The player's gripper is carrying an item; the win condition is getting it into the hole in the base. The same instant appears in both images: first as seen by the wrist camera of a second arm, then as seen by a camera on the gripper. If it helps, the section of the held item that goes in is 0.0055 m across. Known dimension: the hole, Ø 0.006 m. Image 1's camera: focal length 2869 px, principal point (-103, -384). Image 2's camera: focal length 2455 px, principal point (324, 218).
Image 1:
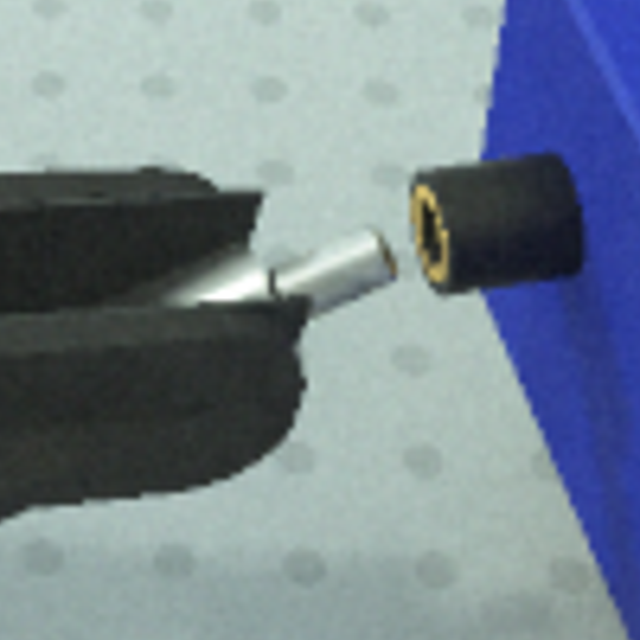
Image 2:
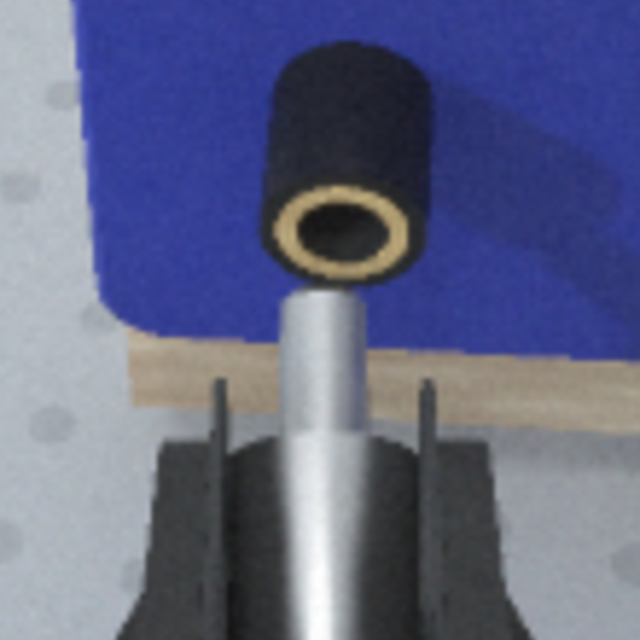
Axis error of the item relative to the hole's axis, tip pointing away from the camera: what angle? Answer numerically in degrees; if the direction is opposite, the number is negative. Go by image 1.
-13.7

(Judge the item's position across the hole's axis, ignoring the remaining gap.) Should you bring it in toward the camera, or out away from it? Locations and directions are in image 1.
In toward the camera

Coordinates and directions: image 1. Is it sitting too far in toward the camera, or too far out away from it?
Too far out away from it

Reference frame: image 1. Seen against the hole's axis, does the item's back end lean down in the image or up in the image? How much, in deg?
15.4° down

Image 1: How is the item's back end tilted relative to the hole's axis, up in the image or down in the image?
down
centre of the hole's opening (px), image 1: (429, 233)
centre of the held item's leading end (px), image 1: (389, 249)
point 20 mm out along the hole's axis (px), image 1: (205, 266)
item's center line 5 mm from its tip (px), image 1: (337, 272)
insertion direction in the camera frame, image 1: [0.99, -0.11, 0.13]
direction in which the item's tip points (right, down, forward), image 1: [0.91, -0.42, -0.04]
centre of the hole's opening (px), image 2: (342, 232)
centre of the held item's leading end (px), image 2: (324, 294)
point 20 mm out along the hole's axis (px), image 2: (324, 485)
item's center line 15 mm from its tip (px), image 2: (324, 523)
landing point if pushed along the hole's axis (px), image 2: (327, 258)
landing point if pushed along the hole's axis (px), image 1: (423, 244)
